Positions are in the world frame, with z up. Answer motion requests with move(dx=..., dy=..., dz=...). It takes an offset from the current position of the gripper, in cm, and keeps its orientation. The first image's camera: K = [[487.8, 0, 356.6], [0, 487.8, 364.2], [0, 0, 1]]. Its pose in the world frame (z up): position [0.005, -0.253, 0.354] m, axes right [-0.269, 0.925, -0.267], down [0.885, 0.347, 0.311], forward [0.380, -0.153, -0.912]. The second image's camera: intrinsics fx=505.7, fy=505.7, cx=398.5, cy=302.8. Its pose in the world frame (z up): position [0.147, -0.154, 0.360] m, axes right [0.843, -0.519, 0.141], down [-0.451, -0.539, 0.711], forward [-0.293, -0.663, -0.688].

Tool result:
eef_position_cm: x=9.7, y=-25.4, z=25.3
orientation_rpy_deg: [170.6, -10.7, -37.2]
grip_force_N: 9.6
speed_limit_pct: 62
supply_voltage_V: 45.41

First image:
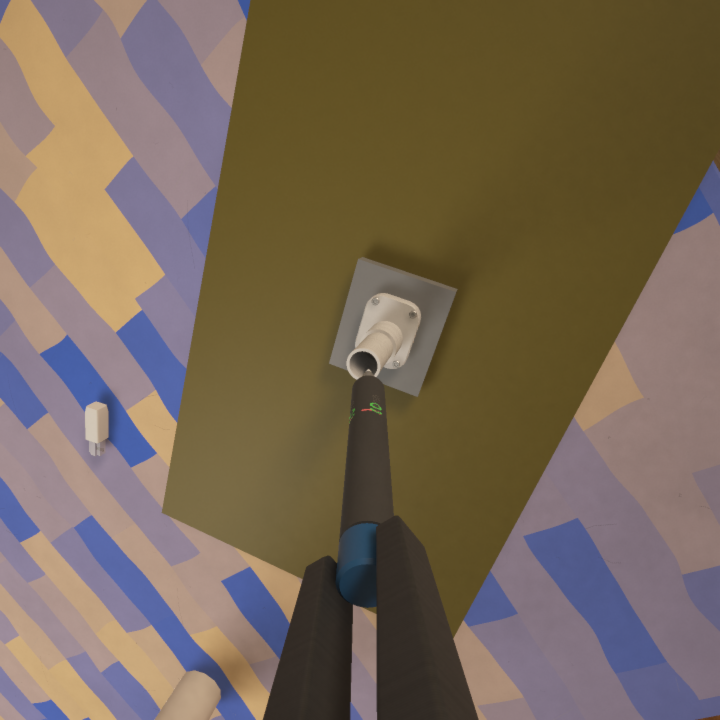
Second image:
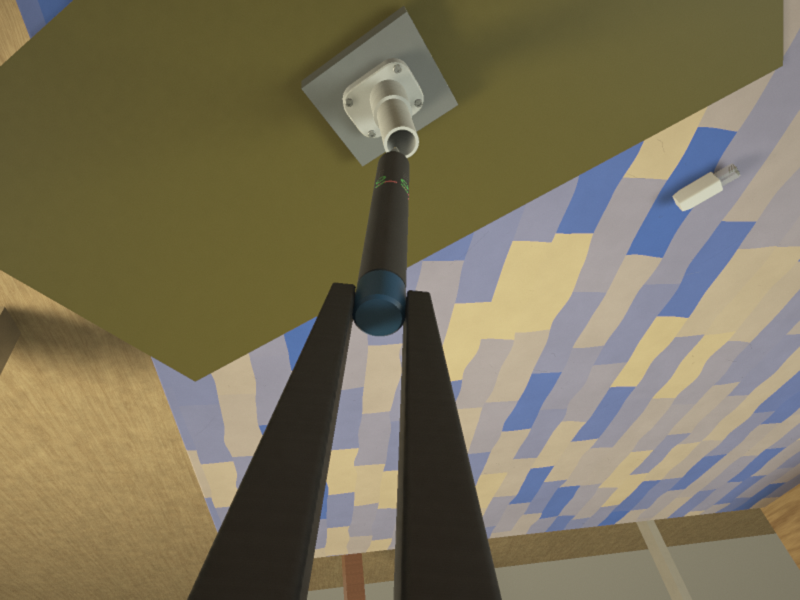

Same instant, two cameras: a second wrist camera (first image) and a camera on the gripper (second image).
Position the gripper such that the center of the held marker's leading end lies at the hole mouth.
move(dx=0.2, dy=-0.5, dz=-1.0)
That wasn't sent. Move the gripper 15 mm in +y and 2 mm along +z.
move(dx=0.0, dy=1.5, dz=0.2)
